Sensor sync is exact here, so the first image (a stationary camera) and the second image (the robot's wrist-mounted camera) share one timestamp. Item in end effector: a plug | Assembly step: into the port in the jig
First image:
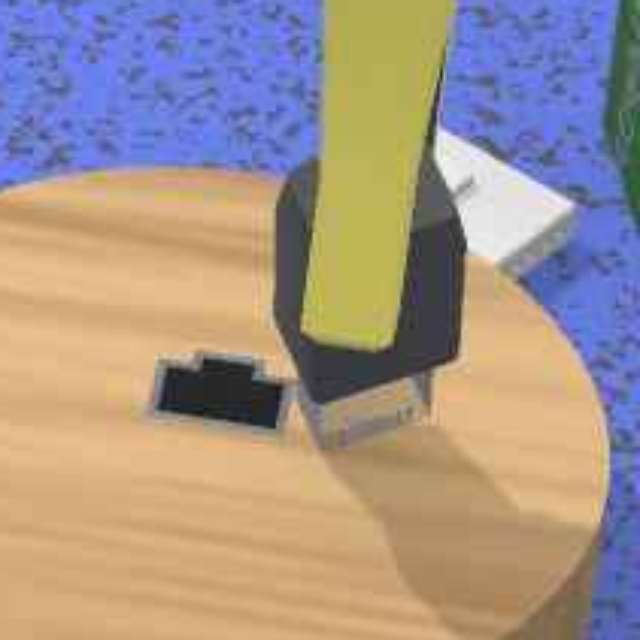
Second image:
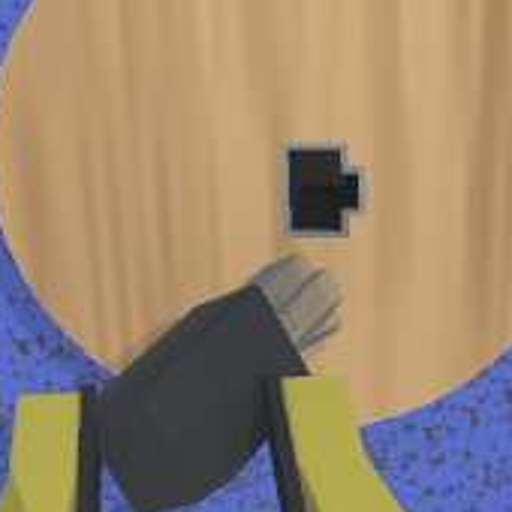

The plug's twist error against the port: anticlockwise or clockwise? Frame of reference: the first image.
The twist error is anticlockwise.
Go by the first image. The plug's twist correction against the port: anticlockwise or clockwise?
The twist correction is clockwise.
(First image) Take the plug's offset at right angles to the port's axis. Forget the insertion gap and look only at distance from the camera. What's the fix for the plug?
Move it away from the camera.
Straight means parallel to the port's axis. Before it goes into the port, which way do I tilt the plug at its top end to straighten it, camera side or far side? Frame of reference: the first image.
Far side
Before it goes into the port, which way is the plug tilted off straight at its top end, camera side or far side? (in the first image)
Camera side
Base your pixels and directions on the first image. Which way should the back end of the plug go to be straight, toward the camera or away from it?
Away from the camera, by 20°.
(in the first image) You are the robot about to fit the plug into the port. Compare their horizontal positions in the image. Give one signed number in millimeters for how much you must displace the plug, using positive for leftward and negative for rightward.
+14.1 mm
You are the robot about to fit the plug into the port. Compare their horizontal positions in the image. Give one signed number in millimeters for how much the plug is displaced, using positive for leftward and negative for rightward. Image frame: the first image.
-14.1 mm
